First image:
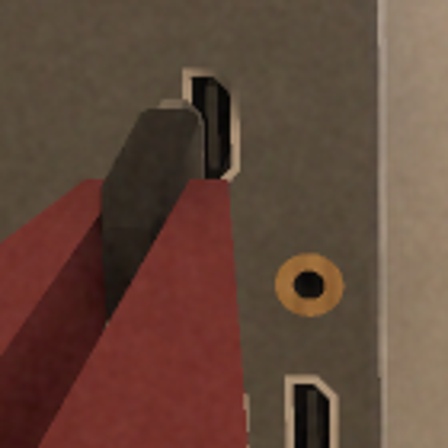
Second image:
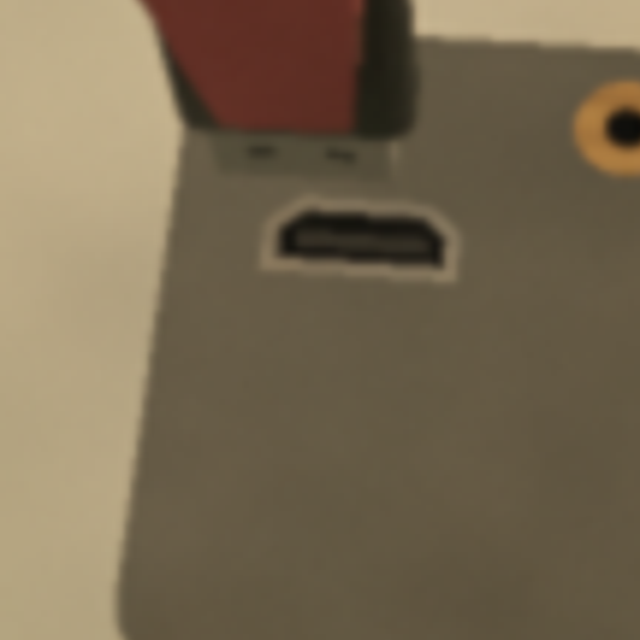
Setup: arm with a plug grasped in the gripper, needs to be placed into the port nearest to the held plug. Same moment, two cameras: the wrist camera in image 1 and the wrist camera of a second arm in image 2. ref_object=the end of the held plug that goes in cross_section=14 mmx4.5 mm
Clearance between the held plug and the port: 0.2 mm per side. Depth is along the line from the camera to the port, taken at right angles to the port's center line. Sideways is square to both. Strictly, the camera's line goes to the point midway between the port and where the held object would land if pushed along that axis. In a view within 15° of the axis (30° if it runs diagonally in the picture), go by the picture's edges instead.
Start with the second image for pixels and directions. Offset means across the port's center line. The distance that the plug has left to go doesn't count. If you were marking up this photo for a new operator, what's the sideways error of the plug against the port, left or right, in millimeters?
Left, 3.1 mm
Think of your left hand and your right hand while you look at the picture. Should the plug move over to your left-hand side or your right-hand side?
It should move over to the right-hand side.
